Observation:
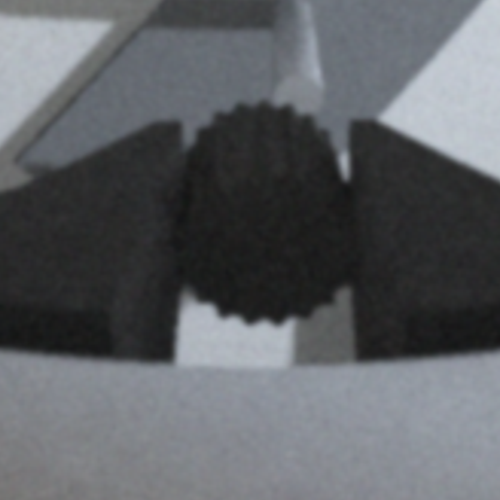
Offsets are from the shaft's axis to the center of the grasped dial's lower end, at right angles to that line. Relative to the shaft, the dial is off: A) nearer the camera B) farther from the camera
B
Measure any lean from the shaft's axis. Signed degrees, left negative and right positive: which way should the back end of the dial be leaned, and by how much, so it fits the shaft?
-2°
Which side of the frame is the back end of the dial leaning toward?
Right
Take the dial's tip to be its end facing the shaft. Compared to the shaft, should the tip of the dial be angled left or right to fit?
Right.
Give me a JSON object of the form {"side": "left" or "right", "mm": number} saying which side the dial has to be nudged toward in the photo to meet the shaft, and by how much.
{"side": "right", "mm": 4.8}
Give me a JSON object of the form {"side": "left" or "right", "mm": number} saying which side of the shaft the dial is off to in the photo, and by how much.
{"side": "left", "mm": 4.8}
